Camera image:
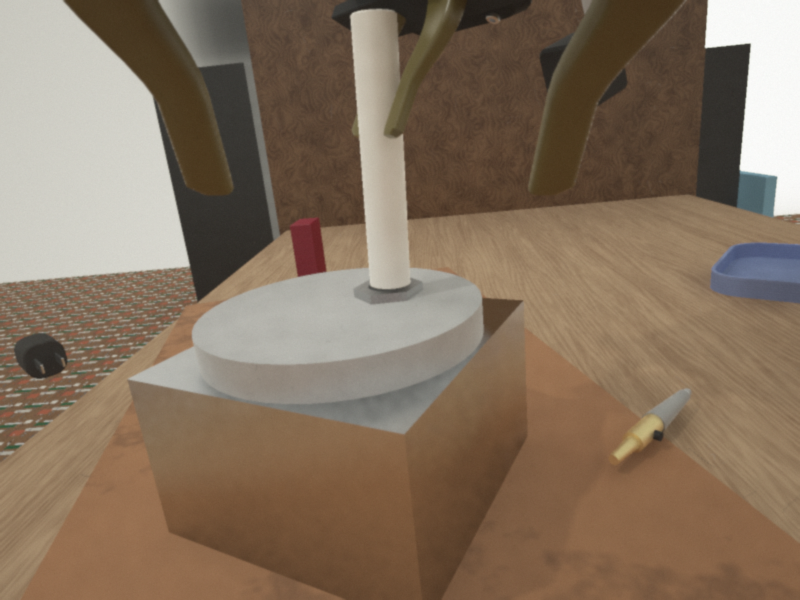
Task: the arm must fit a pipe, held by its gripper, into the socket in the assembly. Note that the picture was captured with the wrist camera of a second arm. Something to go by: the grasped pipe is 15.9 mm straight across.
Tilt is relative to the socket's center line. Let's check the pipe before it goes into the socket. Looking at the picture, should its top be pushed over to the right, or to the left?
Left
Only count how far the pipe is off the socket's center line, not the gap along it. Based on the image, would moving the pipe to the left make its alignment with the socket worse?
No
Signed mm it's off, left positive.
-1 mm
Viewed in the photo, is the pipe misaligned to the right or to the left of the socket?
Right
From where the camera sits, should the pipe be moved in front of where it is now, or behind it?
behind
